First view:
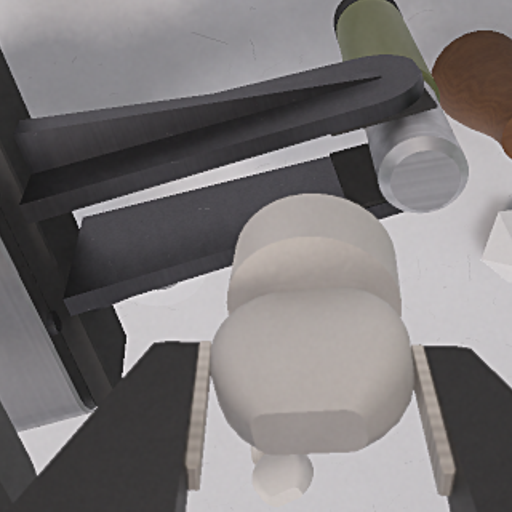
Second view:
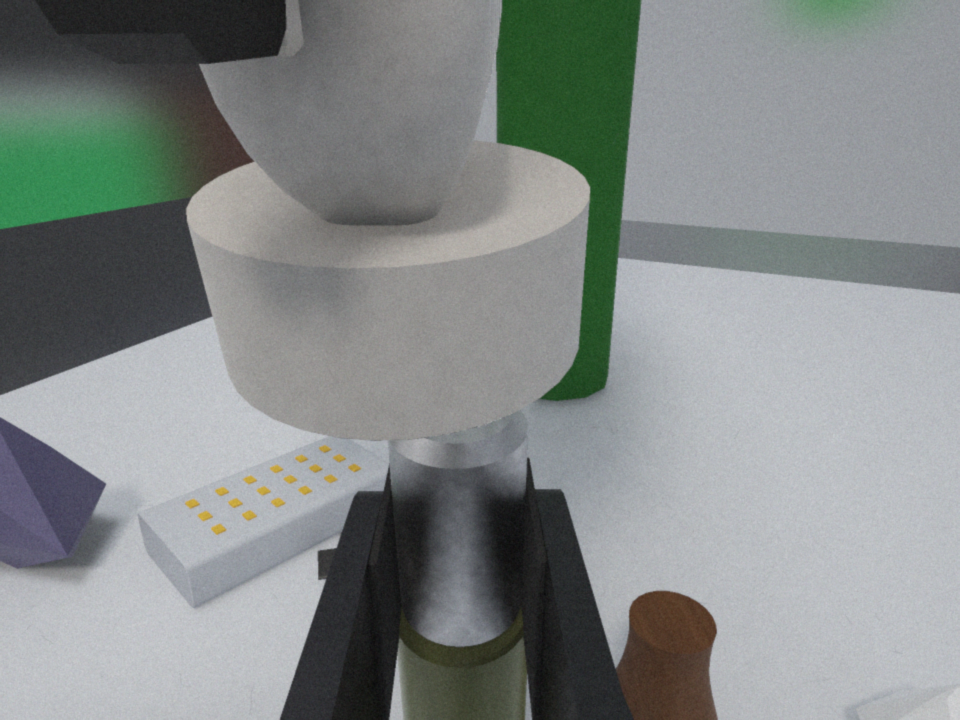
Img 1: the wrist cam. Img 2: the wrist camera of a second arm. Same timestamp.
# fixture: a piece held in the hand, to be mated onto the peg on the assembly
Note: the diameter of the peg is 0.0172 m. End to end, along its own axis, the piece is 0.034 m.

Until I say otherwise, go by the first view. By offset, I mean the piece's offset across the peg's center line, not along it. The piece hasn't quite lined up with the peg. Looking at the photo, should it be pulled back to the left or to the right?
It should be pulled back to the right.
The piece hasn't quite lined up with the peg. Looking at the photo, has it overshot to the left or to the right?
It has overshot to the left.
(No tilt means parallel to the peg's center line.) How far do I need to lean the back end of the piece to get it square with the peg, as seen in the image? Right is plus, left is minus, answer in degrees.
4°
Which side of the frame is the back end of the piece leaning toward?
Left
